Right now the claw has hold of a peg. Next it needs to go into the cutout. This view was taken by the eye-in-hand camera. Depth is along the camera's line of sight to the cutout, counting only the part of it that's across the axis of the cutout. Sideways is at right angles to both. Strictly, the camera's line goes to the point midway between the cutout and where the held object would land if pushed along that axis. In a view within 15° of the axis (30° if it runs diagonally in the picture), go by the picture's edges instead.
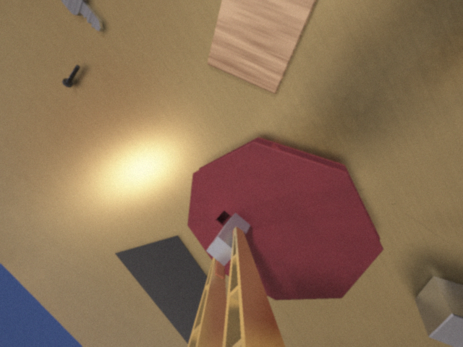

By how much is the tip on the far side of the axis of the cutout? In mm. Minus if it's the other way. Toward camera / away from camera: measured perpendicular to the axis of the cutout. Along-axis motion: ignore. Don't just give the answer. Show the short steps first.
Tip at (237, 225), cutout at (226, 221)
Gap along the axis ≈ 5.0 mm
Pushed straight in, it lands at (239, 220)
Its miss has a component of 7.6 px toward the camera
Scale that way ≈ 0.93 px/mm
Offset = 7.6 / 0.93 = 8.2 mm
So: -8.2

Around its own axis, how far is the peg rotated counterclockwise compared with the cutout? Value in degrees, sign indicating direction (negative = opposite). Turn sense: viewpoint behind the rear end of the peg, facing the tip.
+2

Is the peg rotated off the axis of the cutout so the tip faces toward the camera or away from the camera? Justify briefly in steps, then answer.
If it were straight, the peg would be seen about 45° from end-on
It's seen about 34° from end-on
Its rear end leans 45 - 34 = 11° toward the camera, so its tip points away from the camera
So: Away

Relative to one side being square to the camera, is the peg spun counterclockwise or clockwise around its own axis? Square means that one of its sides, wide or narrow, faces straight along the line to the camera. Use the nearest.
Clockwise
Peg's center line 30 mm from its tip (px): (222, 248)
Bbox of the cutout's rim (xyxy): [215, 210, 238, 232]
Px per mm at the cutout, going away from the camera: 0.9
